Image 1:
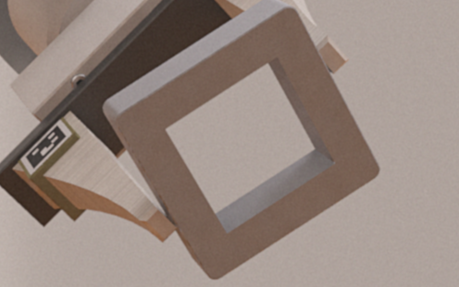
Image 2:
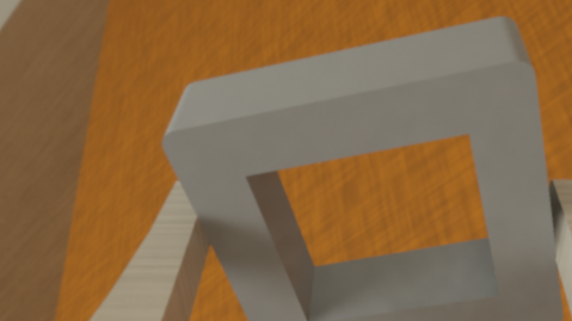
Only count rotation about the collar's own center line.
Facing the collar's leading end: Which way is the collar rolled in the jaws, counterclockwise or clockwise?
clockwise
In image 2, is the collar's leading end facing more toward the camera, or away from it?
away
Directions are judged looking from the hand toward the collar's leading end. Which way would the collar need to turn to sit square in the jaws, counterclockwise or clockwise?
clockwise
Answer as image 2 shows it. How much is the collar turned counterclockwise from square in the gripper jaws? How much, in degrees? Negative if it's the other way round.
13
